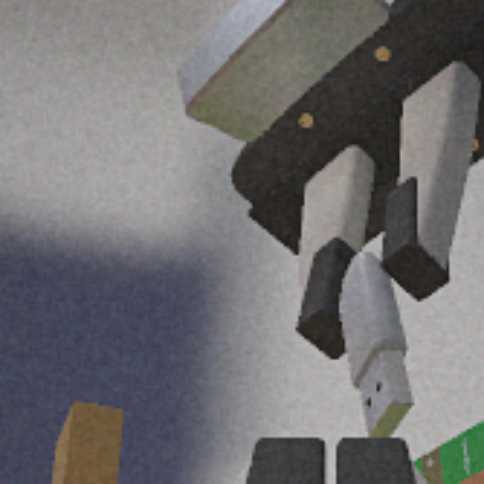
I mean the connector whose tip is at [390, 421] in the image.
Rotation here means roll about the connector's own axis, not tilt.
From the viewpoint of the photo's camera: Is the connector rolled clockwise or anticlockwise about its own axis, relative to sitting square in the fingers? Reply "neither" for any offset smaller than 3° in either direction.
Anticlockwise
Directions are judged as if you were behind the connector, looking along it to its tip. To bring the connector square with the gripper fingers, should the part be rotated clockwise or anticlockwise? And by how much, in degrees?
Anticlockwise, 27.4°
